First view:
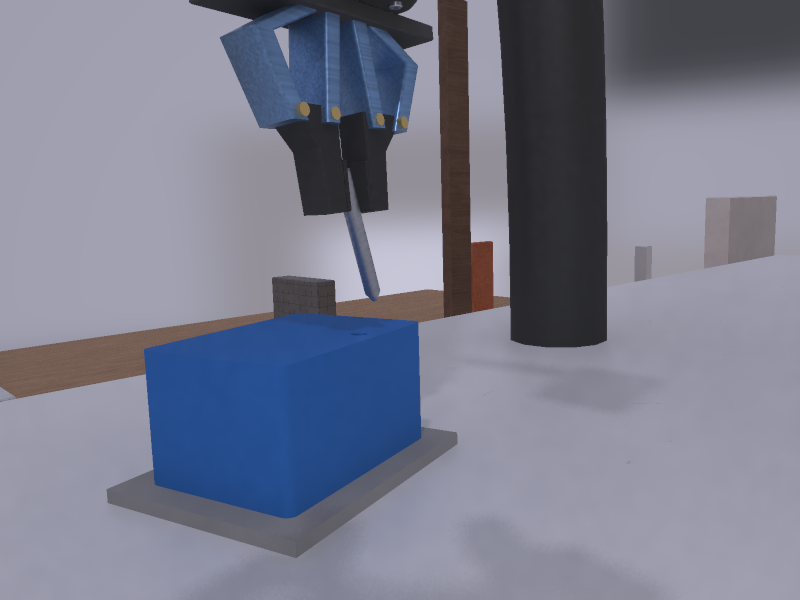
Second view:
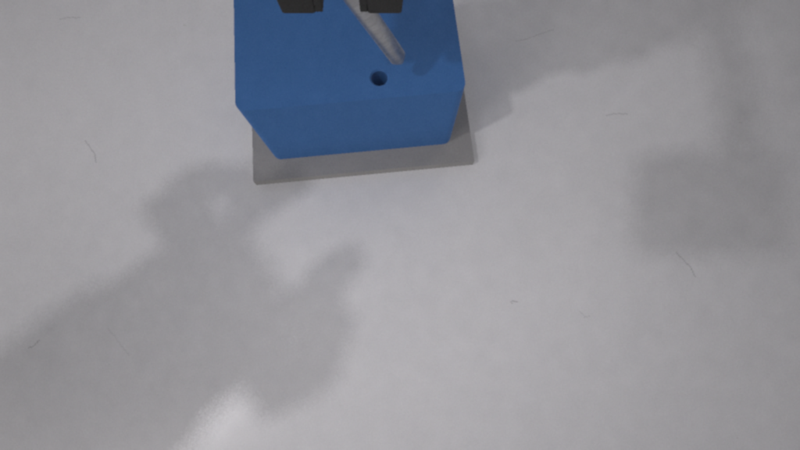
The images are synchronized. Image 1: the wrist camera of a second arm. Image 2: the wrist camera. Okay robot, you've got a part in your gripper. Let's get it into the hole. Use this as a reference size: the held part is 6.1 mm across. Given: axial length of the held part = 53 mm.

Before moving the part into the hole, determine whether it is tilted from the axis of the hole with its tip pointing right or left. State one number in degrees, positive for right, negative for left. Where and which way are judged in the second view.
22

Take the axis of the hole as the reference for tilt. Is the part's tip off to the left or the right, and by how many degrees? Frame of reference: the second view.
The right, 22°

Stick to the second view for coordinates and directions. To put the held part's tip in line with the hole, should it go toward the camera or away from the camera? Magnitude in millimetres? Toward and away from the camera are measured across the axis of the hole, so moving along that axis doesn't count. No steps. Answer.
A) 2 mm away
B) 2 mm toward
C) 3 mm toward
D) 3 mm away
A

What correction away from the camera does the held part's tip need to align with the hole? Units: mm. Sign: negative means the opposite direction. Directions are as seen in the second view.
2

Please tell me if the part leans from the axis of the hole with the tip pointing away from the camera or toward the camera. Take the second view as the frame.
away
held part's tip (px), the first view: (374, 299)
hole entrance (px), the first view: (359, 333)
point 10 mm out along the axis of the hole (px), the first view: (358, 307)
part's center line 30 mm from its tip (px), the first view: (356, 229)
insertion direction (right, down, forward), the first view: [0.03, 0.99, 0.13]
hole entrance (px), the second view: (379, 77)
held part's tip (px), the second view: (401, 61)
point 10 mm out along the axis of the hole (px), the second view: (378, 62)
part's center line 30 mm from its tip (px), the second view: (363, 9)
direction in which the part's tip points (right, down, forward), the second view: [0.37, 0.16, 0.92]
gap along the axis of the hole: 12 mm
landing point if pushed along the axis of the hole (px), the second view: (400, 80)
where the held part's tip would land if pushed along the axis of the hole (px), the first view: (375, 330)

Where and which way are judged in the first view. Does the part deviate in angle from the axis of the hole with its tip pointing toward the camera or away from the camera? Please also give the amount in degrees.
away, 19°
